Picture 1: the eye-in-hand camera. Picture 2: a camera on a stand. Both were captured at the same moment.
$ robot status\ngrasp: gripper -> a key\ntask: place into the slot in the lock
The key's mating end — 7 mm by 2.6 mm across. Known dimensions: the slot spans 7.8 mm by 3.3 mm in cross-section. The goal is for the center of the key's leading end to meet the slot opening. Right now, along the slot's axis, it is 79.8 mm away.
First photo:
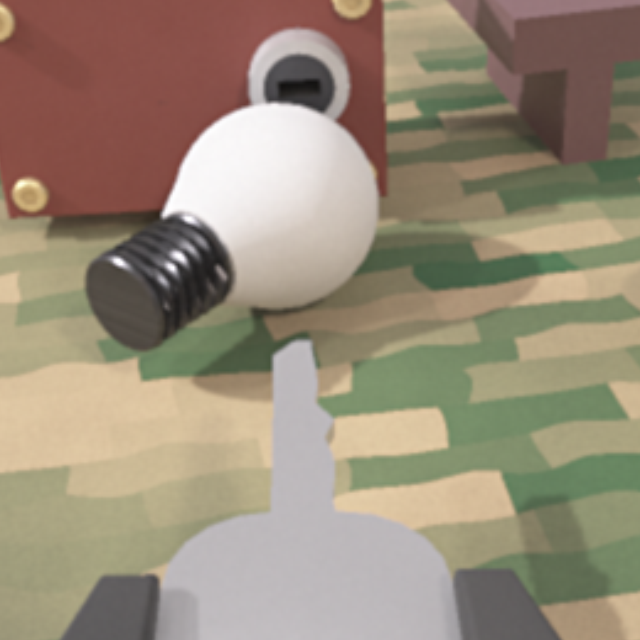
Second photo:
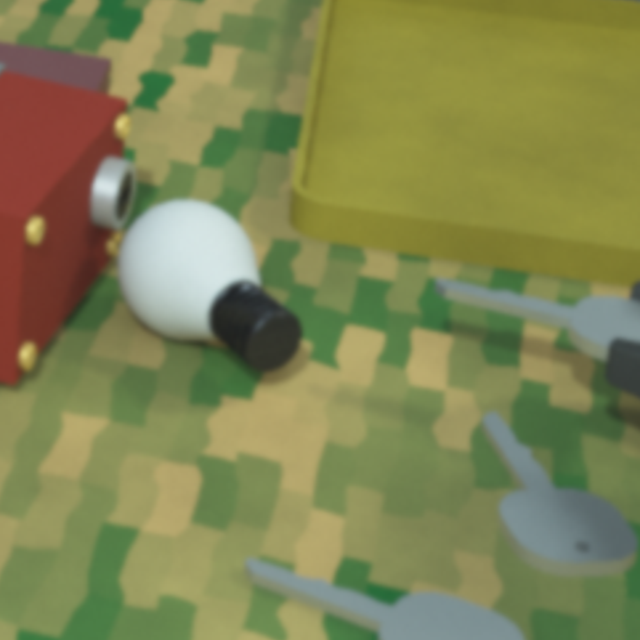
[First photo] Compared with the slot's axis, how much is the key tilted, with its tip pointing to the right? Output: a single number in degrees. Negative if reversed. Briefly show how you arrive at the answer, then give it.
Tip at (302, 350)
30 mm back along its center line: (305, 511)
If it were straight, that would be at (305, 511)
The difference has a component of 0.0 px to the right
At about 9.66 px/mm, that's 0.0 / 9.66 = 0.0 mm
Its back end leans asin(0.0 / 30) = 0° that way
Answer: 0

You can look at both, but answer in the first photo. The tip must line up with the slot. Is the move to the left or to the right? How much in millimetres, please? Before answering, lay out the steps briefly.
Tip at (302, 350), slot at (299, 88)
Gap along the axis ≈ 79.8 mm
Pushed straight in, it lands at (297, 103)
Its miss has a component of 1.6 px to the left
Scale that way ≈ 5.57 px/mm
Offset = 1.6 / 5.57 = 0.3 mm
Answer: 0.3 mm right

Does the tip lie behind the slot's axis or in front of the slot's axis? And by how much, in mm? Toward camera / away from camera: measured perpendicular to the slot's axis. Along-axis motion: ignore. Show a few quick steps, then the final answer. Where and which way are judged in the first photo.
The first photo: tip at (302, 350), slot at (299, 88)
The second photo: tip at (436, 284), slot at (124, 196)
Let g be the gap along the axis, d the offset away from the first photo's camera, and s the offset to the right in the first photo
s ≈ -0.3 mm
In the first photo it looks 32.0 mm out along the axis: 0.37 g + 0.93 d = 32.0
In the second photo it looks 77.2 mm out along the axis: 0.96 g + 0.12 d + 0.24 s = 77.2
Solving: g = 80.2 mm, d = 2.5 mm
Answer: 2.5 mm behind
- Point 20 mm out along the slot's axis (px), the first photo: (300, 133)
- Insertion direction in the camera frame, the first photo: [-0.01, -0.54, 0.84]
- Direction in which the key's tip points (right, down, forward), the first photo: [-0.01, -0.54, 0.84]
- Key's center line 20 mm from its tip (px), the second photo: (520, 305)
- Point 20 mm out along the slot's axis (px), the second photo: (199, 214)
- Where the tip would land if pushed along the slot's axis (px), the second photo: (123, 206)
